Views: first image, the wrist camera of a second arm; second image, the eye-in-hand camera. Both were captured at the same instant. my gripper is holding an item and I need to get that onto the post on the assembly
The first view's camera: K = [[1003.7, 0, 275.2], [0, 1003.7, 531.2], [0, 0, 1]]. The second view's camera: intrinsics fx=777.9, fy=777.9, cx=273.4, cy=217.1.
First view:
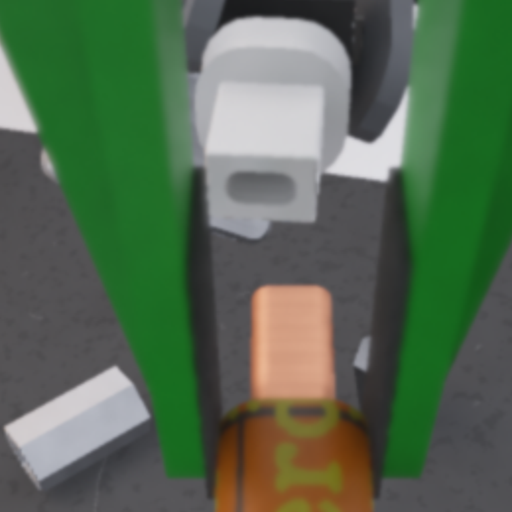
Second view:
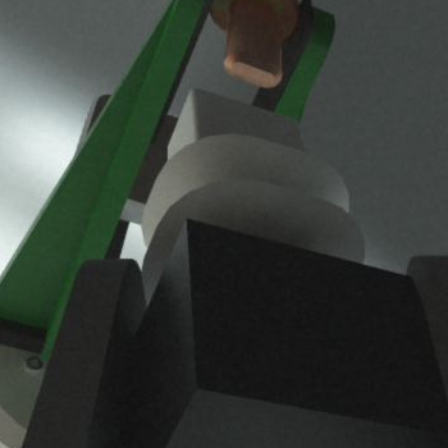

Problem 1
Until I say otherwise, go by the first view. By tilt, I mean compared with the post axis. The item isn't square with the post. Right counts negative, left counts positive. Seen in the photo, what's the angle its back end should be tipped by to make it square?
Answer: 4°

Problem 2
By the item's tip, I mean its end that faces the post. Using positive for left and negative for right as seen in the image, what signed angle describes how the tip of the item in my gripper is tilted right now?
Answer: 4°

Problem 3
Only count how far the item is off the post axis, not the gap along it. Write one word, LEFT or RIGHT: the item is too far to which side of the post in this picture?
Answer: LEFT

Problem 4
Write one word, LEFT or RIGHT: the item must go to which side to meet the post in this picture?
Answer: RIGHT

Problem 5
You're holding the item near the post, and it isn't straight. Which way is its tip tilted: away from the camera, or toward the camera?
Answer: toward

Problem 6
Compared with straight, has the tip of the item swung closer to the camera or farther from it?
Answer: closer

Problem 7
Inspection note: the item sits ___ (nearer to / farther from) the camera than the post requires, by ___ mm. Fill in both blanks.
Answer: Farther from, 3.4 mm

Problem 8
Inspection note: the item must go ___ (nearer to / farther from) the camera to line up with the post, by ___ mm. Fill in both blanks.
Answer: Nearer to, 3.4 mm

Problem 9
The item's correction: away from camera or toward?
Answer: Toward the camera.
